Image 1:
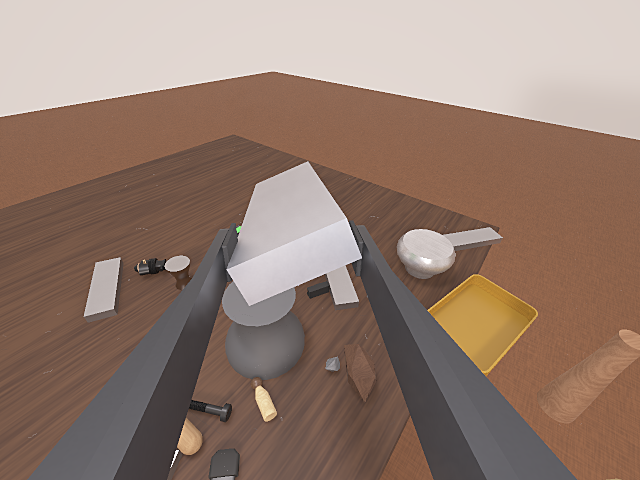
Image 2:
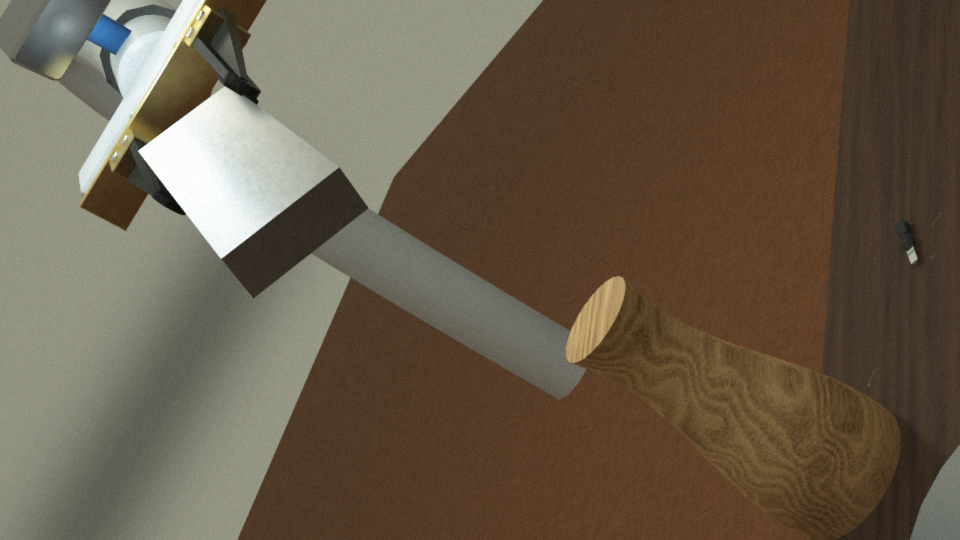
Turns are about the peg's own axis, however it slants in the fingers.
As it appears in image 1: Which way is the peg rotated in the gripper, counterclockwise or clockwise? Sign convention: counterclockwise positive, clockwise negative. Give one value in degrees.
22.5
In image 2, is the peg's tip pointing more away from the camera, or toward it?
toward
